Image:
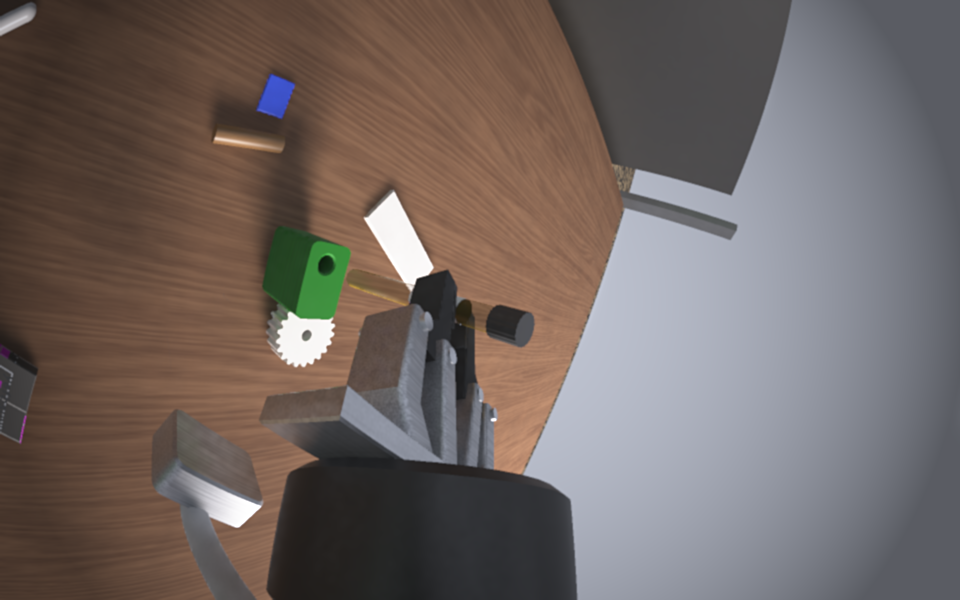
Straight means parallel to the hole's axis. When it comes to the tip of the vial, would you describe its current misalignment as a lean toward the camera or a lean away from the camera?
Away
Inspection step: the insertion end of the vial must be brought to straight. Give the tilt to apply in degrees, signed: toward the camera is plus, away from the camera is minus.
9°
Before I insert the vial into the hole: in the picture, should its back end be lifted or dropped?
Dropped
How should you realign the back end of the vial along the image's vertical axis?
Tilt it down
